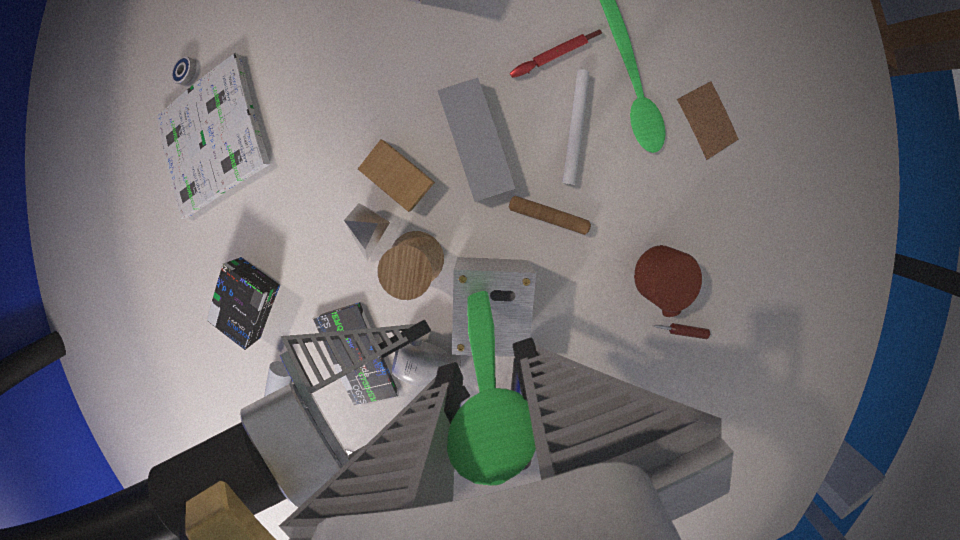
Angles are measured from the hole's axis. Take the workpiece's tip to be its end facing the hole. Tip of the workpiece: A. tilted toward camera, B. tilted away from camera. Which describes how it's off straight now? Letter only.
A
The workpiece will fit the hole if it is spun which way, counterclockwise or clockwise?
clockwise
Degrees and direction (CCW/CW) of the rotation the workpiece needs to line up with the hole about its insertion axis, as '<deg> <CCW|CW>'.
20 CW
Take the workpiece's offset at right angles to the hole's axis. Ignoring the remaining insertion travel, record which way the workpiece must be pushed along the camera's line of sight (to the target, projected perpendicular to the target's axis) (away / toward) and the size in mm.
Away, 2.8 mm
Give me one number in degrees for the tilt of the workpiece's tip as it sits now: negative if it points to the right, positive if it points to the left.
+2°
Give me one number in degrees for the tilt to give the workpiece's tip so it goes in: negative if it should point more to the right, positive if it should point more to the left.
-2°
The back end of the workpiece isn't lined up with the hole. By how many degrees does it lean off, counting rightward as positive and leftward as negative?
+2°
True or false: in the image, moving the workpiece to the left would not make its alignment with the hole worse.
False
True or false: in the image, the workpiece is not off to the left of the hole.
False
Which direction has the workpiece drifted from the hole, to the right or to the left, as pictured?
It has drifted to the left.
